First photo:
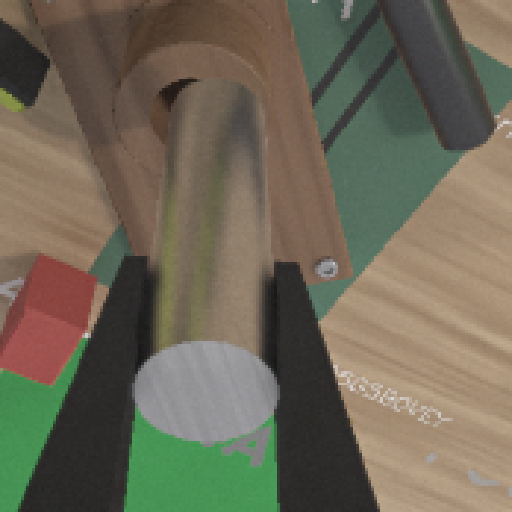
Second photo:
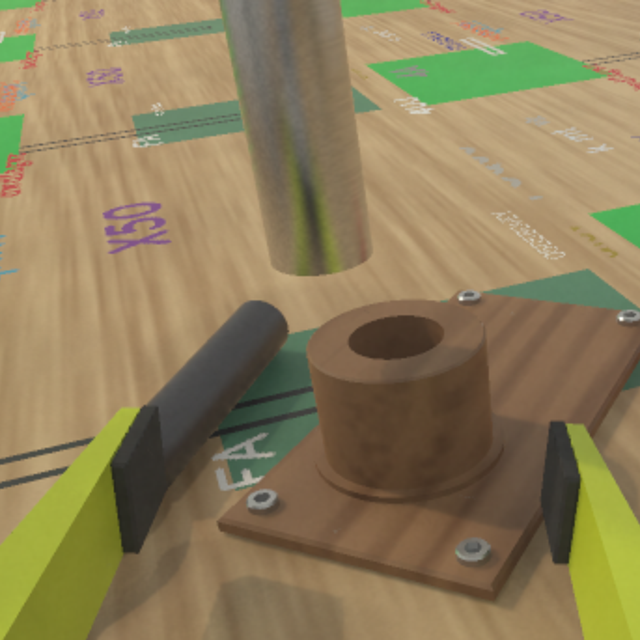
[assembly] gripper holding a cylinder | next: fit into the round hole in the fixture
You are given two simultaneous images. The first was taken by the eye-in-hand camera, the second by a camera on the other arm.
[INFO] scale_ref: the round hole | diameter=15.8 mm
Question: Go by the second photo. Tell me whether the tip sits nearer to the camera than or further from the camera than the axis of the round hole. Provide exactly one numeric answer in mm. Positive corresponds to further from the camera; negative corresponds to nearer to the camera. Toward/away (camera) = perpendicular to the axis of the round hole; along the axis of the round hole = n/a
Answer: -2.2
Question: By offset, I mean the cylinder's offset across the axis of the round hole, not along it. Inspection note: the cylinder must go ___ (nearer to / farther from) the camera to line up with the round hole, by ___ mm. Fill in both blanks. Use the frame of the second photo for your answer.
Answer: Farther from, 2.2 mm
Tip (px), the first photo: [216, 120]
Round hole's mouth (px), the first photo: [192, 117]
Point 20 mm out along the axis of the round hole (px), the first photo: [187, 177]
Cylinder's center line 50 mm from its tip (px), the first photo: [208, 338]
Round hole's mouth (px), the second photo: [396, 336]
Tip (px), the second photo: [322, 255]
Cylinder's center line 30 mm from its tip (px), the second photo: [287, 43]
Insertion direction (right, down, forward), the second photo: [0.07, 0.84, 0.55]
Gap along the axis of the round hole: 16.1 mm
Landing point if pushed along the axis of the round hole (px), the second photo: [337, 350]
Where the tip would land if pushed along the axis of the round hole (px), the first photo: [218, 74]
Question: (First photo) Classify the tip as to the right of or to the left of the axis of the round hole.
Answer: Right
